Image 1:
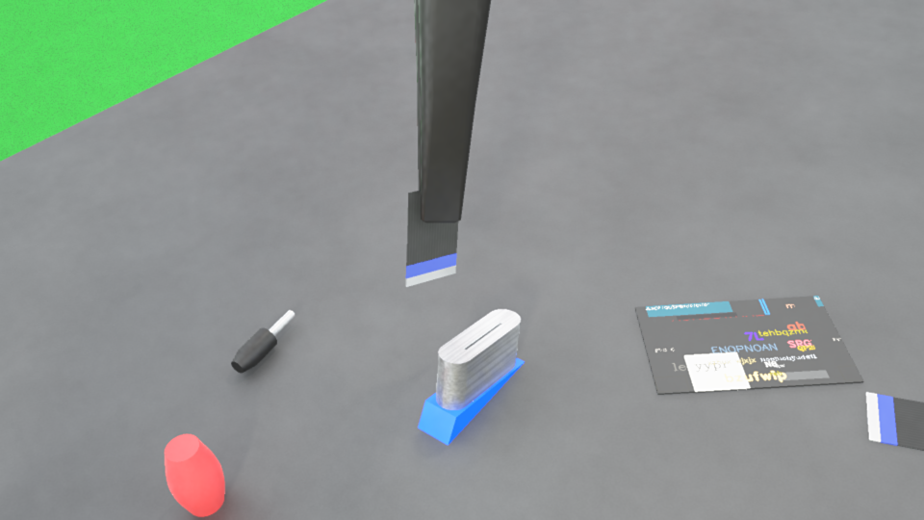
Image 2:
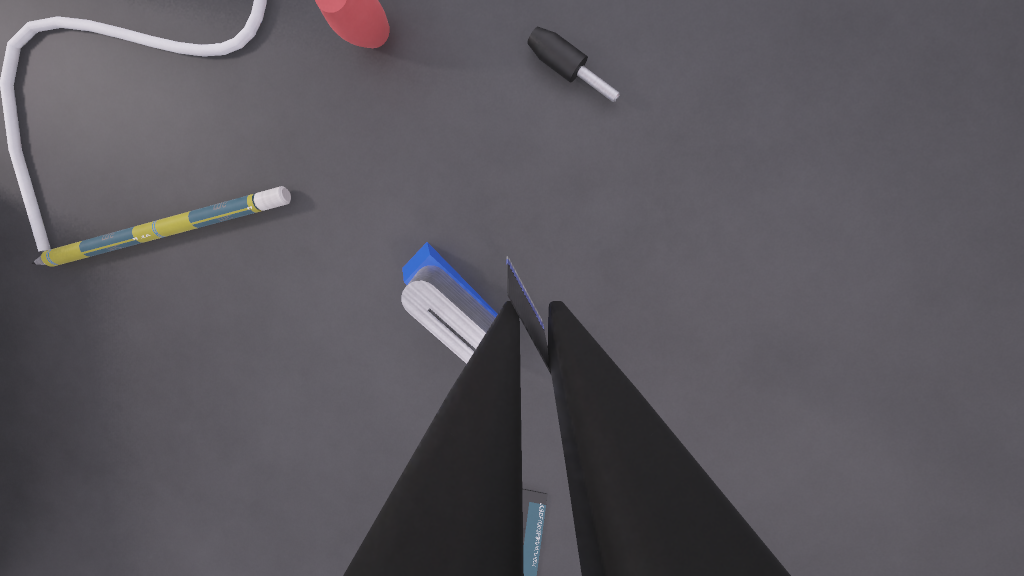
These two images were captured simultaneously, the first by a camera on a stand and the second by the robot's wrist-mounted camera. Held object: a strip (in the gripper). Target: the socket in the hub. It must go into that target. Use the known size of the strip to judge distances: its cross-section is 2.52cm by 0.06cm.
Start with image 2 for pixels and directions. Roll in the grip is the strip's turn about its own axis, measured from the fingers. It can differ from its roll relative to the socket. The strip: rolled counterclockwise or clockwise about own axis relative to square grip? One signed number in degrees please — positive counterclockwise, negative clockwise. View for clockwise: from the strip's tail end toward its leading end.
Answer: 27

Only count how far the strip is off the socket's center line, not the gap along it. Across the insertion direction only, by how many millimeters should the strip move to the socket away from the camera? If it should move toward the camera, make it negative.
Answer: +24.5 mm

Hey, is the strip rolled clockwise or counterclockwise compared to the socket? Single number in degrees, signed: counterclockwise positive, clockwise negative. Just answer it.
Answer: -18

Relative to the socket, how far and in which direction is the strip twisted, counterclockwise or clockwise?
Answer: It's twisted 18° clockwise.

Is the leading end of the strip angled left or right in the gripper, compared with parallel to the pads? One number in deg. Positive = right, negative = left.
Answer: -1

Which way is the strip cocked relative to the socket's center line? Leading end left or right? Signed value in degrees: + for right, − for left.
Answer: -1

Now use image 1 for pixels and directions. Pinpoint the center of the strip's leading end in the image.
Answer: (431, 279)

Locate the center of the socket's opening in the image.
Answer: (483, 335)

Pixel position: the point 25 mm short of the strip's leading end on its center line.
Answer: (433, 227)

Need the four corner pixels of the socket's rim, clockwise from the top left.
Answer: (464, 348), (500, 322), (502, 323), (466, 349)

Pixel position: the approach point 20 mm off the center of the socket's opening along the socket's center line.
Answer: (487, 294)

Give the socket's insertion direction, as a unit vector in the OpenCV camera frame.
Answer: [-0.06, 0.87, 0.49]

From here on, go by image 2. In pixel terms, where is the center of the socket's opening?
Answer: (454, 333)

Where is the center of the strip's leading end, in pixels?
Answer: (524, 289)

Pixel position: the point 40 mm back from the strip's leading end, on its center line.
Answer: (530, 332)

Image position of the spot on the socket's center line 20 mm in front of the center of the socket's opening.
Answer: (447, 355)

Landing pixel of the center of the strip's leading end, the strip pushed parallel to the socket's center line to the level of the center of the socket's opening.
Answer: (524, 279)

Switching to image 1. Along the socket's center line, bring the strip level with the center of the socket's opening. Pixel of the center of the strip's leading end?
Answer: (429, 303)

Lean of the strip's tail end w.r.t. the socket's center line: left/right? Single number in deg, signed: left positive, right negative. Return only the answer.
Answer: 0

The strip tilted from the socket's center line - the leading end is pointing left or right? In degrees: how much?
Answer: 0°
